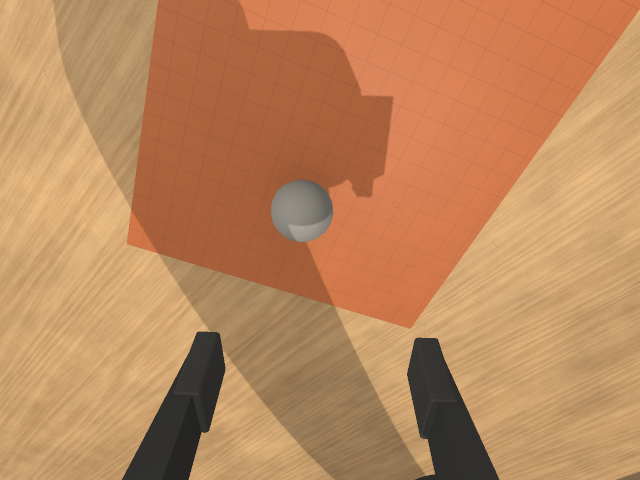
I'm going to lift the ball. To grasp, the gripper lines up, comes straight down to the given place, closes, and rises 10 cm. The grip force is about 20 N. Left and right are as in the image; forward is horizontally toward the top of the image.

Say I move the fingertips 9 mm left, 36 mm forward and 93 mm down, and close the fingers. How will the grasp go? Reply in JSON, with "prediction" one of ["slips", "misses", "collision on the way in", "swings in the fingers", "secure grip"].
{"prediction": "misses"}

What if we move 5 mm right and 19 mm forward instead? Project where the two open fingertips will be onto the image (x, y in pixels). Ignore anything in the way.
(229, 312) and (431, 318)

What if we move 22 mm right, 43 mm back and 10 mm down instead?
(290, 399) and (443, 403)

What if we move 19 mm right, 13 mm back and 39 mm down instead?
(286, 305) and (433, 310)

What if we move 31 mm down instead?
(239, 296) and (397, 300)

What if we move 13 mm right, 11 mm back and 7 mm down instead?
(262, 356) and (435, 361)

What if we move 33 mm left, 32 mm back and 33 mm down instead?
(179, 342) and (321, 346)

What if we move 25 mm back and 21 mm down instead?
(241, 353) and (394, 357)

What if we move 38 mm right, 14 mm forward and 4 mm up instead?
(327, 332) and (530, 338)
